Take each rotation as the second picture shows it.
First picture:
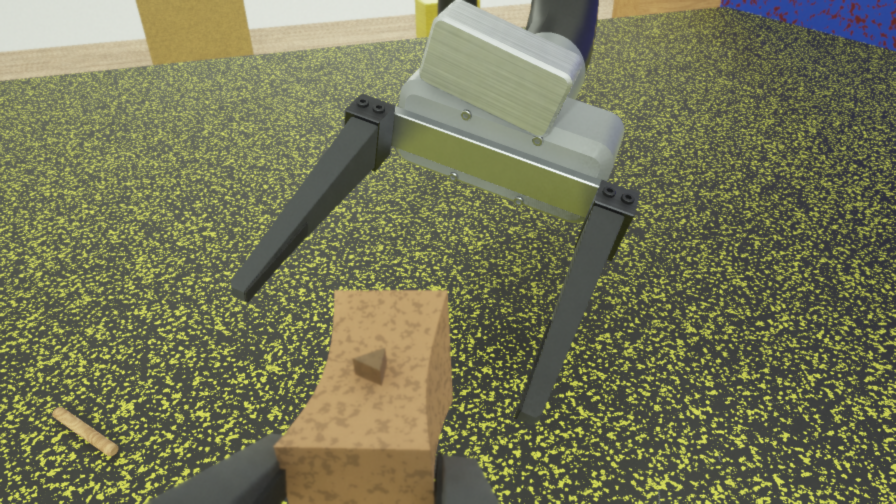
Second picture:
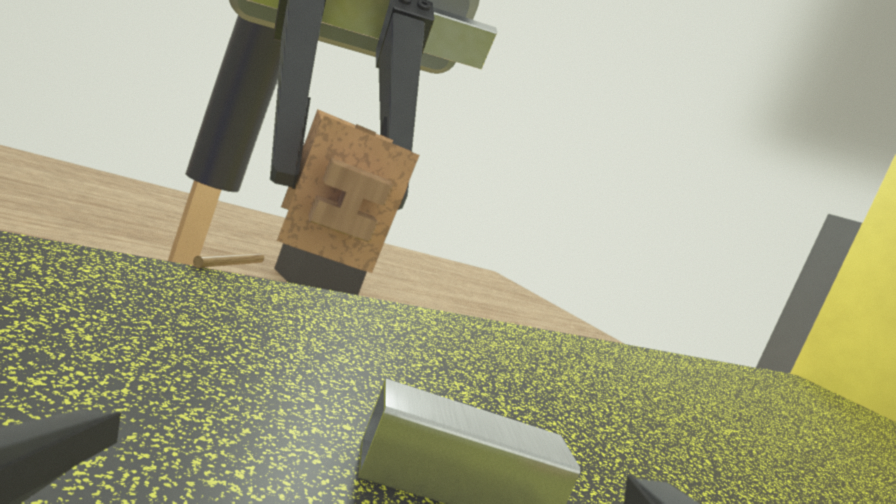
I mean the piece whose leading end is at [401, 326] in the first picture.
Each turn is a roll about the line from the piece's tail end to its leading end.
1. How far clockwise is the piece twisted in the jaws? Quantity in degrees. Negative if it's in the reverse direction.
+9
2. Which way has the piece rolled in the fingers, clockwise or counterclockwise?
Clockwise
